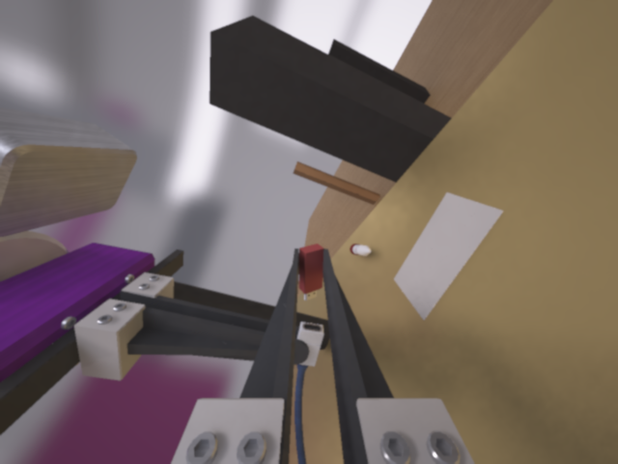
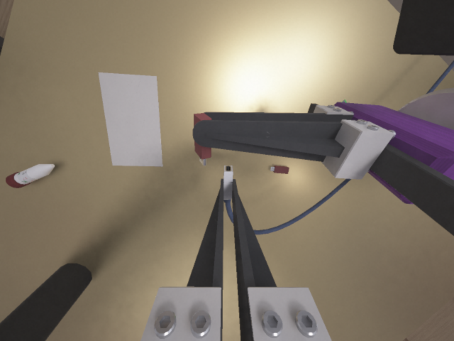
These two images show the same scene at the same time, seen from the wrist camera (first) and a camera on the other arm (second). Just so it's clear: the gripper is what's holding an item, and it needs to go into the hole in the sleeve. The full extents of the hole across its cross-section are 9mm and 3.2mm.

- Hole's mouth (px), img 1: [312, 327]
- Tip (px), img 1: [310, 297]
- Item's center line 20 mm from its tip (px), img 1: [311, 269]
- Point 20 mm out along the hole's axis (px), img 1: [320, 296]
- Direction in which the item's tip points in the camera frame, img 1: [-0.02, 0.92, 0.39]
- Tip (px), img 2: [202, 162]
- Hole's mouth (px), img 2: [228, 168]
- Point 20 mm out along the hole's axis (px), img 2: [229, 142]
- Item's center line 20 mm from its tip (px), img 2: [202, 137]
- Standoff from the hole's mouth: 4.8 mm
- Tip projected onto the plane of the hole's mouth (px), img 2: [203, 168]
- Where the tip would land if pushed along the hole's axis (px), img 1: [308, 304]
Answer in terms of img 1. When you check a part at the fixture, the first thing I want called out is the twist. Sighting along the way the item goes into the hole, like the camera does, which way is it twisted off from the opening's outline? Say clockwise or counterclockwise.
counterclockwise
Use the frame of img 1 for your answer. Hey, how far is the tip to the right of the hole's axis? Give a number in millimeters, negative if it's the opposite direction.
-5.2
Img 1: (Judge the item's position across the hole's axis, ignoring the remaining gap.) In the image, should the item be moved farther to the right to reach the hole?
Yes
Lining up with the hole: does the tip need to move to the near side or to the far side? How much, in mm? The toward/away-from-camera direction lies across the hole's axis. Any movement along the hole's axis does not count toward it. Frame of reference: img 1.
Near side, 17.8 mm
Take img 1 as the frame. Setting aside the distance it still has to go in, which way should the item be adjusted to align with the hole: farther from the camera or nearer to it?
Nearer
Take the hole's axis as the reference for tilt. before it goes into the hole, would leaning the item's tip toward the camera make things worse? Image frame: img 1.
no
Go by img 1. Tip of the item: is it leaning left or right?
Right.
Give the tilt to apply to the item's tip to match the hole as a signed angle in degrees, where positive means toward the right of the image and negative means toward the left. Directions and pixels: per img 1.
-10°
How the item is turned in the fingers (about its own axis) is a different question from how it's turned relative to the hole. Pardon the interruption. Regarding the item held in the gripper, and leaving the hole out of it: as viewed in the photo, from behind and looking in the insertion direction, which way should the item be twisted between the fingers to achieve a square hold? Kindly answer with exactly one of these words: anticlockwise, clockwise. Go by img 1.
clockwise
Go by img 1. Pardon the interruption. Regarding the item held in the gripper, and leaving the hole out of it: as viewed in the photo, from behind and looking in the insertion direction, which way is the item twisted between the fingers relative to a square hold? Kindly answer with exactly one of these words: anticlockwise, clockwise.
anticlockwise
